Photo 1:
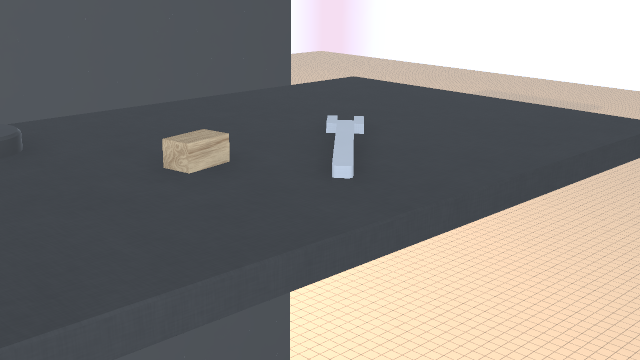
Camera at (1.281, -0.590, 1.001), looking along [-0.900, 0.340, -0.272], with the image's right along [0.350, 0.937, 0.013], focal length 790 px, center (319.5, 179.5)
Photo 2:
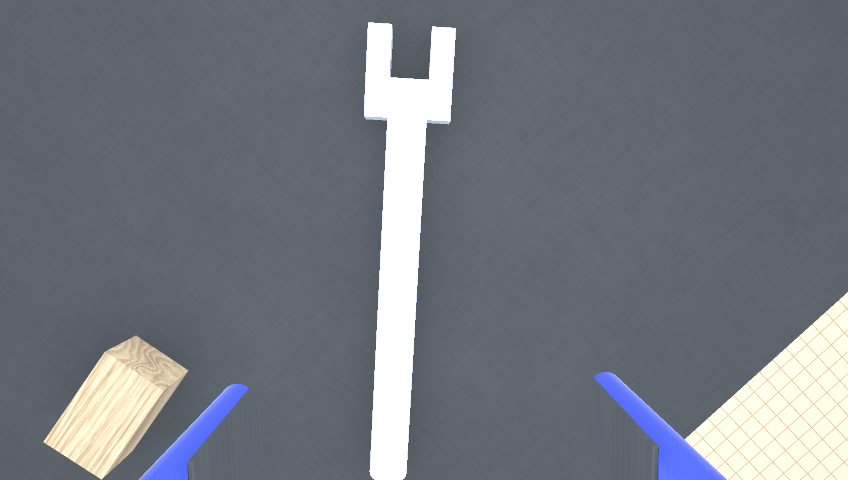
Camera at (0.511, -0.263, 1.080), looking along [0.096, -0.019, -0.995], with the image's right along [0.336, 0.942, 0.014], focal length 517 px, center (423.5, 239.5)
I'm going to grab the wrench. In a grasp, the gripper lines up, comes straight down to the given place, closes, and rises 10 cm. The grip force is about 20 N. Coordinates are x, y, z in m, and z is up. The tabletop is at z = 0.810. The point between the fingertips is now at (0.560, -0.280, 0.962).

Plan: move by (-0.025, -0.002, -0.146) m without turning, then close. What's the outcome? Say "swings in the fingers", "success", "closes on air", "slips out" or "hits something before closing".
success
